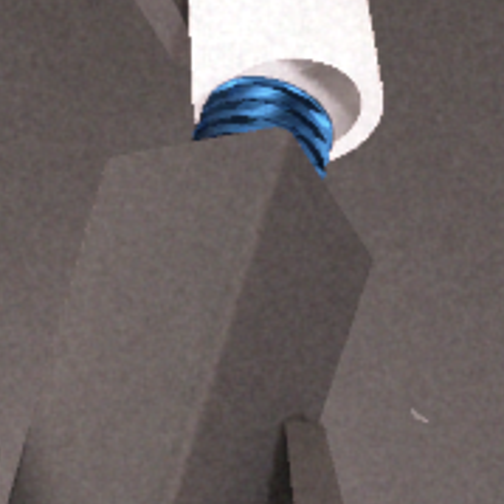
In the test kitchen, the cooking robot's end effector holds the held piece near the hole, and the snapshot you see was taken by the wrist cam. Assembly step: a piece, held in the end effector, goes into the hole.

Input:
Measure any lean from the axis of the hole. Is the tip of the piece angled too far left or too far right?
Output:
Too far right
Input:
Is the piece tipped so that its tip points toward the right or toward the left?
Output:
Its tip points toward the right.
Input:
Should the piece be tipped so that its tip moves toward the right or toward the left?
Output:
Its tip should move toward the left.
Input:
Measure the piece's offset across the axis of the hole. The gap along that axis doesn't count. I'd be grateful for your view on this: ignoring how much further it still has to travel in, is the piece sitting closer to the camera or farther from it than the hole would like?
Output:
closer
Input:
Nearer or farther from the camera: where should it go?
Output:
farther
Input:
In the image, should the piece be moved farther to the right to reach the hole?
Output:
Yes
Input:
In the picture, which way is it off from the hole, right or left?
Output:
left
